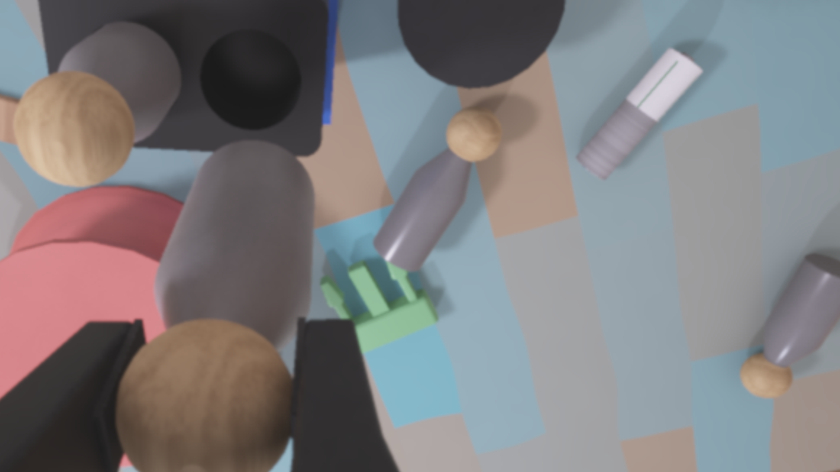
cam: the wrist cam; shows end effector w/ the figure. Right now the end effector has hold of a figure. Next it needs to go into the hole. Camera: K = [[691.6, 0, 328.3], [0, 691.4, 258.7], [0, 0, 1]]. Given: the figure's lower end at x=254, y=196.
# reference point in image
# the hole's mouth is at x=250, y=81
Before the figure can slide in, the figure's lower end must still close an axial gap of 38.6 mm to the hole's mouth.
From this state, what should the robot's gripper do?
Move the figure 7 mm left and 9 mm toward the camera. Then push it straight in.
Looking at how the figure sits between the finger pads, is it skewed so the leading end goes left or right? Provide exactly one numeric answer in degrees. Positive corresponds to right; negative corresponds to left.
0
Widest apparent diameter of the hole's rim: 104 px
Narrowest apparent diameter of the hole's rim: 98 px
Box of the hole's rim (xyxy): [200, 29, 301, 130]
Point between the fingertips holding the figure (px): x=223, y=346
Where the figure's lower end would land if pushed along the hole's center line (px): x=270, y=129
